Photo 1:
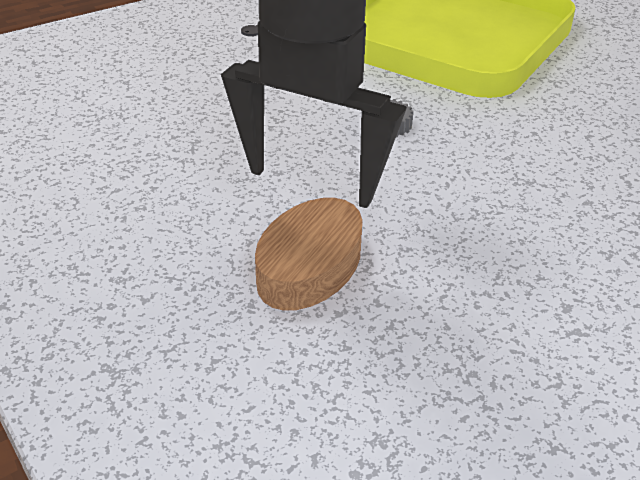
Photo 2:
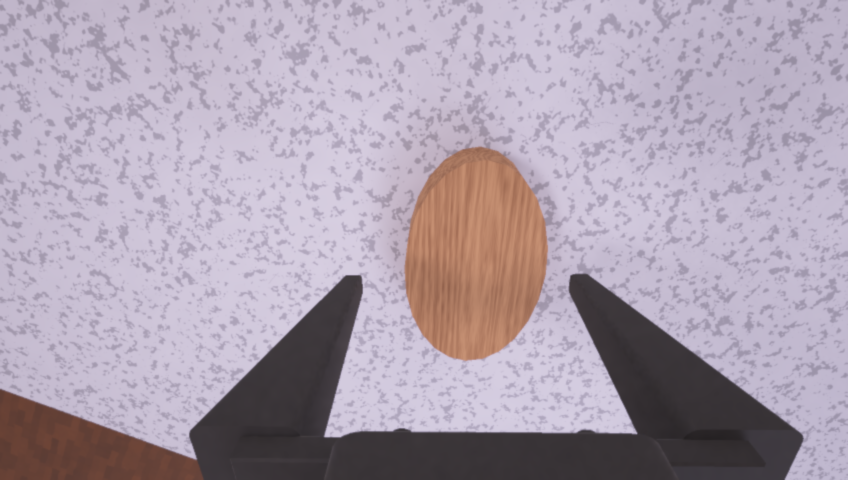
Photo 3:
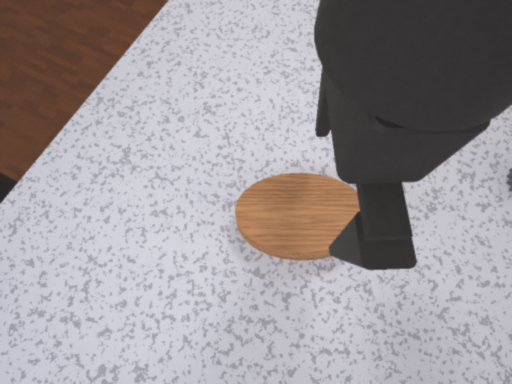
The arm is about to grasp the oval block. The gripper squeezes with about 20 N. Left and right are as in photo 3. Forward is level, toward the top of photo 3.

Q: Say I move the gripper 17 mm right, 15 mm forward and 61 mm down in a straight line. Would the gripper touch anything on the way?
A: Yes.
